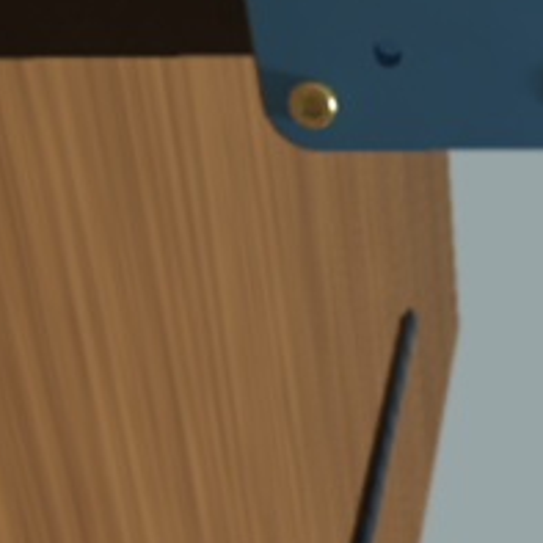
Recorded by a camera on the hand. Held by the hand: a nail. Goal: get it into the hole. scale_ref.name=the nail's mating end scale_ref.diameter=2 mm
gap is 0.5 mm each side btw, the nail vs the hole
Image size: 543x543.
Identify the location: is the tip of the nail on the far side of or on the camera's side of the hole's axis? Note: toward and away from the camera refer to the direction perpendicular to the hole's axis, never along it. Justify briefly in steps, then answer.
Leading end at [411, 307], hole at [387, 53]
Gap along the axis ≈ 1.5 mm
Pushed straight in, it lands at [412, 301]
Its miss has a component of 234.2 px away from the camera
Scale that way ≈ 8.71 px/mm
Offset = 234.2 / 8.71 = 26.9 mm
So: far side

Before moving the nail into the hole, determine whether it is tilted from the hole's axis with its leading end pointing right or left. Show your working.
Leading end at [411, 307]
30 mm back along its center line: [379, 455]
If it were straight, that would be at [388, 455]
The difference has a component of 8.1 px left
At about 10.32 px/mm, that's 8.1 / 10.32 = 0.8 mm
Its rear end leans asin(0.8 / 30) = 2° that way, so its leading end points right
So: right

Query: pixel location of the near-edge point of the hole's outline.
[389, 38]

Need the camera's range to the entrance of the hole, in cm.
15.4 cm

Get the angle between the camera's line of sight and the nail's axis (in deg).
29 degrees
